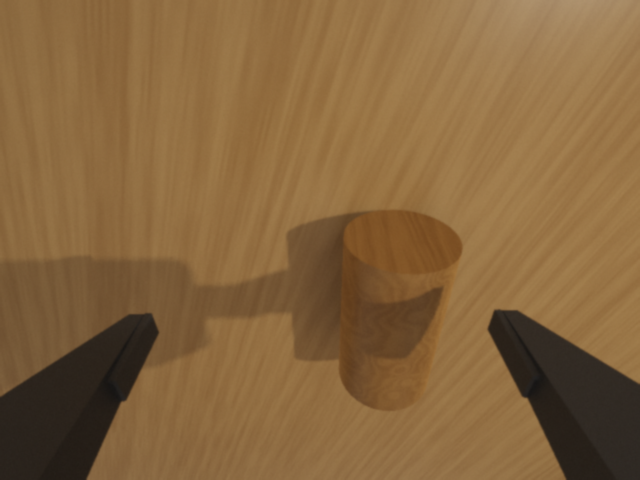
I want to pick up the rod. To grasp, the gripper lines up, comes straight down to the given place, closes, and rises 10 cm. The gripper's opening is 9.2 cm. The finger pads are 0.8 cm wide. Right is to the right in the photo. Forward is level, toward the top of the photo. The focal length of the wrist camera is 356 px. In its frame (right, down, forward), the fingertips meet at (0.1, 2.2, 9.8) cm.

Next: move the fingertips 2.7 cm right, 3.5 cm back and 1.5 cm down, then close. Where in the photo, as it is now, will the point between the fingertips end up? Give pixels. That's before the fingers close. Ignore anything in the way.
(397, 357)

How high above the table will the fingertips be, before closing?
3.8 cm

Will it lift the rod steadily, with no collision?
No
